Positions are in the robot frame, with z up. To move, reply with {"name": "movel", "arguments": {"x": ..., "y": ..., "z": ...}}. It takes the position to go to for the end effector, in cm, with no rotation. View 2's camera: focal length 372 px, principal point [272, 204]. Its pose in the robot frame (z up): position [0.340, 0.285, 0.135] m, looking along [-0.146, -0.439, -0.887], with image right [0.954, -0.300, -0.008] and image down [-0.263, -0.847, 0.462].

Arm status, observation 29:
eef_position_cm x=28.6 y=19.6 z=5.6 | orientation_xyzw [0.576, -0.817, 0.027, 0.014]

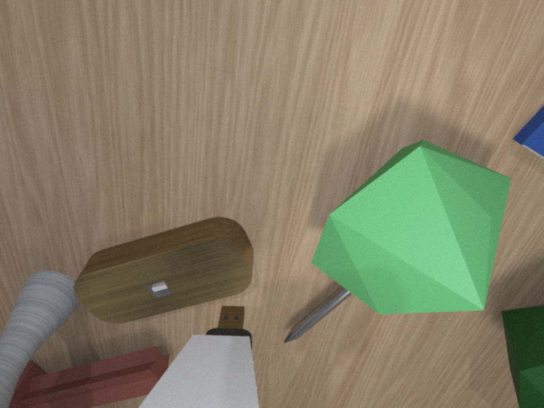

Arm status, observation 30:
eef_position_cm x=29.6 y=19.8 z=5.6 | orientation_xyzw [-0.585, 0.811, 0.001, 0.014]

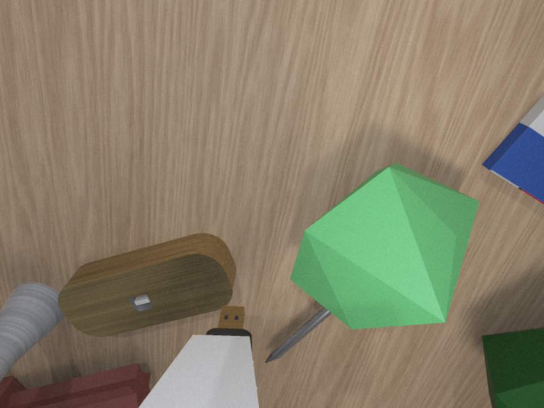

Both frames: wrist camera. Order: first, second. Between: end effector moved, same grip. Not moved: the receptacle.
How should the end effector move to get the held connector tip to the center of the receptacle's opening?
{"name": "movel", "arguments": {"x": 25.2, "y": 19.7, "z": 3.6}}
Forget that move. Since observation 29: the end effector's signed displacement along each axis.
x=1.0 y=0.2 z=0.0
